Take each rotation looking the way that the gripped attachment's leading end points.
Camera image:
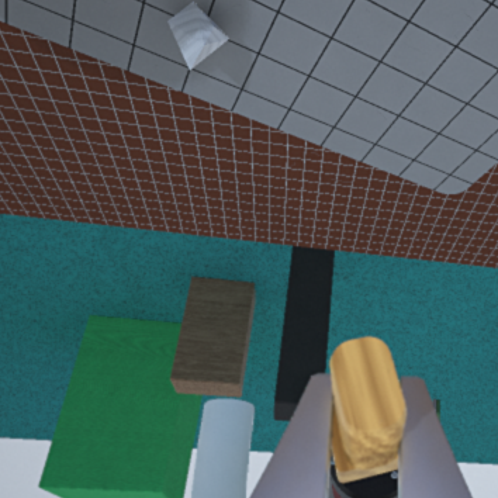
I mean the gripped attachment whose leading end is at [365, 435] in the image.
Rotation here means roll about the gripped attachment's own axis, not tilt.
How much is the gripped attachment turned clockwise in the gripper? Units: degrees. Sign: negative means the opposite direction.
-15

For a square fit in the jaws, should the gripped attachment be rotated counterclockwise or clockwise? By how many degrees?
clockwise, 15 deg
